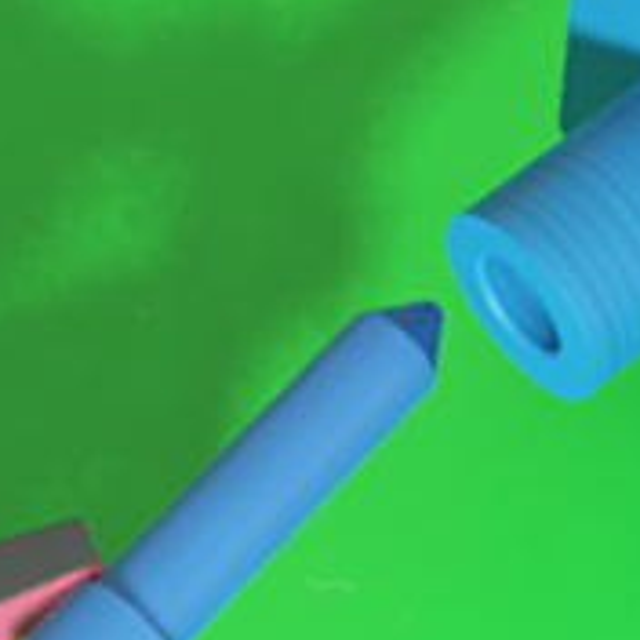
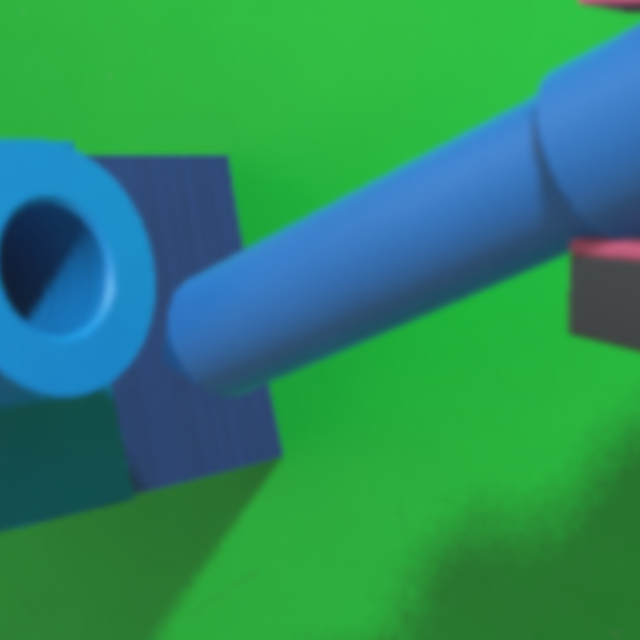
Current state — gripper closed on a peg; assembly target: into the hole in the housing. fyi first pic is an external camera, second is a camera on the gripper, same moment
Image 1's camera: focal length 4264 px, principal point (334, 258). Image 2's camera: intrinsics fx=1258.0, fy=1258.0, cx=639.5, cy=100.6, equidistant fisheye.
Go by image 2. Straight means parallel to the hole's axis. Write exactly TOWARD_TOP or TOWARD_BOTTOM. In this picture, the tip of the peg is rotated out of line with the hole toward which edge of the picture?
TOWARD_BOTTOM
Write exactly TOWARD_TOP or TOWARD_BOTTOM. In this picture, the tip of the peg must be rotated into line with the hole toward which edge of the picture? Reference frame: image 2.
TOWARD_TOP
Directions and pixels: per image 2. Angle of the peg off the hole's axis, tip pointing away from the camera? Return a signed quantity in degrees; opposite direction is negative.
-1
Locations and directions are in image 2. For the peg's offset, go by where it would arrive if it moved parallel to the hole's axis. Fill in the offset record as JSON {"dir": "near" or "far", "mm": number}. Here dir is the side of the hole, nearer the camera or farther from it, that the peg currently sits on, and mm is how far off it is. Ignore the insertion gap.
{"dir": "far", "mm": 11.6}
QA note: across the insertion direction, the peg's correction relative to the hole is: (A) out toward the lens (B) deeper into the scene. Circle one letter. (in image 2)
A
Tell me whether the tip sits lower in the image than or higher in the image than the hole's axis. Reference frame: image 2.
lower
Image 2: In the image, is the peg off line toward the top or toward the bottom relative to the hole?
Toward the bottom
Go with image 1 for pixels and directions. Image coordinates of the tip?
(434, 308)
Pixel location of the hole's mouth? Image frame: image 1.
(518, 307)
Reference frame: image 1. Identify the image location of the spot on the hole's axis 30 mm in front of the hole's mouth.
(350, 432)
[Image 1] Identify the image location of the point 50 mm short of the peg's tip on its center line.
(198, 554)
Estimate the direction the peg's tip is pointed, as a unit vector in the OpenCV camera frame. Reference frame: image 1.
[0.65, -0.66, 0.38]
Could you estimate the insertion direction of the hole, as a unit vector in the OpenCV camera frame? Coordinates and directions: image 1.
[0.76, -0.55, 0.33]
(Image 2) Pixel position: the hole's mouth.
(56, 268)
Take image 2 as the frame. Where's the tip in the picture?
(174, 356)
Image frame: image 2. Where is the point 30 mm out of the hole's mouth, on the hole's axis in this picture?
(218, 221)
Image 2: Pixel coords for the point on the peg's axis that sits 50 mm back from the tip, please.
(479, 210)
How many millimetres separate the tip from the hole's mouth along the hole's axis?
3.9 mm
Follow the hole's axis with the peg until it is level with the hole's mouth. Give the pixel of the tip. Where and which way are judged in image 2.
(155, 359)
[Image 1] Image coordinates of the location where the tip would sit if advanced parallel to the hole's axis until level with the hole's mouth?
(455, 292)
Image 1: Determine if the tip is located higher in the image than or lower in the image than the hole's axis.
higher
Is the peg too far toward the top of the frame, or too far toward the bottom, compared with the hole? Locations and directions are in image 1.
Too far toward the top
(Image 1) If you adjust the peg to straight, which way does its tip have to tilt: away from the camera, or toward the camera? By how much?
Toward the camera, 3 degrees
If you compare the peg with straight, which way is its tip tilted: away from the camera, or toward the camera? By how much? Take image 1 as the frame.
Away from the camera, 3 degrees
